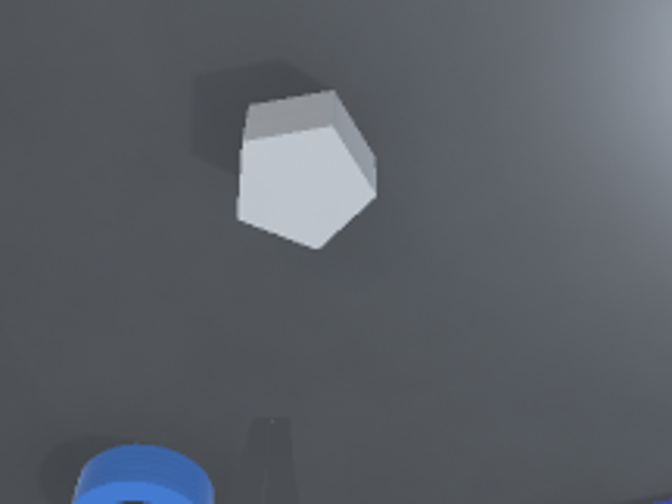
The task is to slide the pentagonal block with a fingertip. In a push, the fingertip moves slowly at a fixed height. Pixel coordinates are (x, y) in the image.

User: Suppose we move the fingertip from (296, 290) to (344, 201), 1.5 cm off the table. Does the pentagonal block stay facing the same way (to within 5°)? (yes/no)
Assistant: no
